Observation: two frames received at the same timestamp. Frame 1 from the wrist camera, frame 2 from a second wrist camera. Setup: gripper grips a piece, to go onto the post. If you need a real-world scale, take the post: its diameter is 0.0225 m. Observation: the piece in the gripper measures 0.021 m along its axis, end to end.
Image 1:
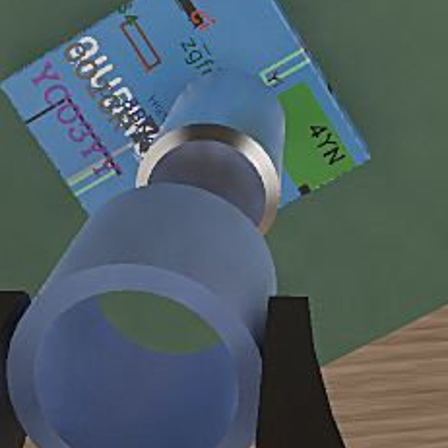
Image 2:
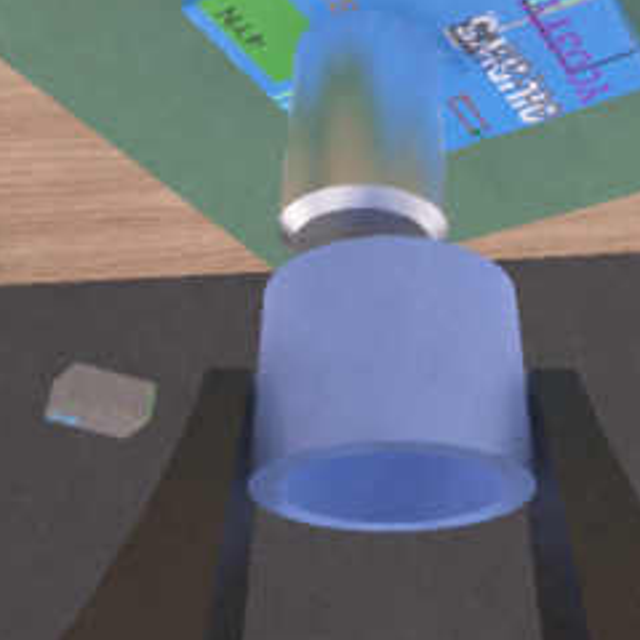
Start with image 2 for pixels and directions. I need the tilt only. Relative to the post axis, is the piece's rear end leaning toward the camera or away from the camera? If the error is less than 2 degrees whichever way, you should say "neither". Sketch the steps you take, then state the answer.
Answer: Leading end at (389, 299)
20 mm back along its center line: (391, 480)
If it were straight, that would be at (389, 479)
The difference has a component of 0.5 px away from the camera
At about 3.22 px/mm, that's 0.5 / 3.22 = 0.2 mm
Its rear end leans asin(0.2 / 20) = 1° that way, so its leading end points toward the camera
Answer: neither
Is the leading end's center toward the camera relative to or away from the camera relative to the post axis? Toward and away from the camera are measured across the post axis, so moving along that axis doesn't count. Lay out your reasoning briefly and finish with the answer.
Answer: Image 2: leading end at (389, 299), post at (362, 246)
Image 1: leading end at (172, 280), post at (205, 197)
Let g be the gap along the axis, d the offset away from image 2's camera, and s the offset to the right in image 2
s ≈ 3.4 mm
In image 2 it looks 6.0 mm out along the axis: 0.86 g + 0.5 d - 0.01 s = 6.0
In image 1 it looks 12.0 mm out along the axis: 0.45 g - 0.85 d + 0.27 s = 12.0
Solving: g = 11.2 mm, d = -7.1 mm
Answer: toward
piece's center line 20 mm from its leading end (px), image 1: (137, 378)
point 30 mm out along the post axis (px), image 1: (168, 316)
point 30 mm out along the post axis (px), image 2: (356, 489)
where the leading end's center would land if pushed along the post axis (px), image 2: (389, 217)
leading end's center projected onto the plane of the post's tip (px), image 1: (185, 240)
